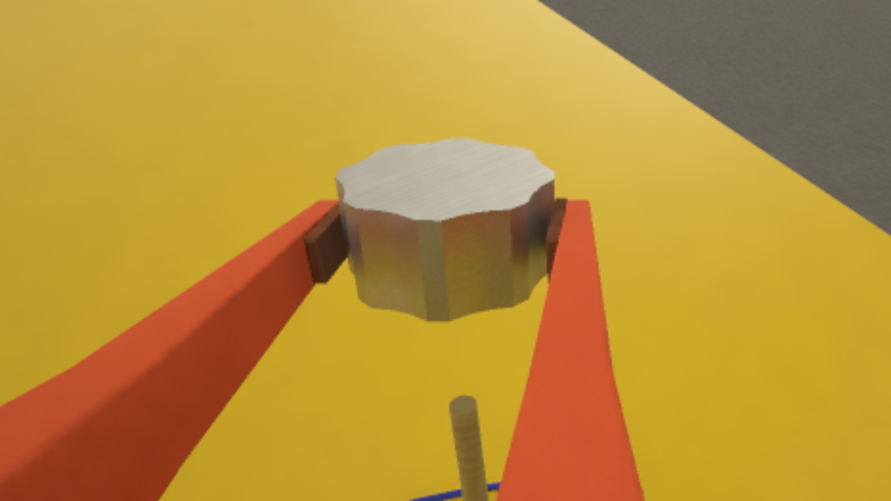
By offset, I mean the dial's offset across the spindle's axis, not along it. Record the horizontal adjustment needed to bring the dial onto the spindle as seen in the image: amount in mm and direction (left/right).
2 mm left

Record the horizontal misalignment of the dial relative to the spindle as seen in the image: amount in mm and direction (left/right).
2 mm right

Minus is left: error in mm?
2 mm

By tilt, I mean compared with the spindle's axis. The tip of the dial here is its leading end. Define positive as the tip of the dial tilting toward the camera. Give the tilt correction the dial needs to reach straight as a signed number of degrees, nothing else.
-4

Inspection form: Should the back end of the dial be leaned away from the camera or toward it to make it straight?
The back end should be leaned 4° toward the camera.

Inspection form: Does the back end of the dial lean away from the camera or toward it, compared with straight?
The back end leans 4° away from the camera.

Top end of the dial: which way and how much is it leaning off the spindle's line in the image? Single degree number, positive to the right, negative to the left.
3°

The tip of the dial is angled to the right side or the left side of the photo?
It is angled to the left side.

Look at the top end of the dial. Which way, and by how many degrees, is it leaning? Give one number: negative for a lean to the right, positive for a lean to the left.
-3°

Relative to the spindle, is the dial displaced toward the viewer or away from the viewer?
Away from the viewer

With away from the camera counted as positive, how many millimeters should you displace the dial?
-2 mm

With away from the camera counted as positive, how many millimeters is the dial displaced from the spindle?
2 mm
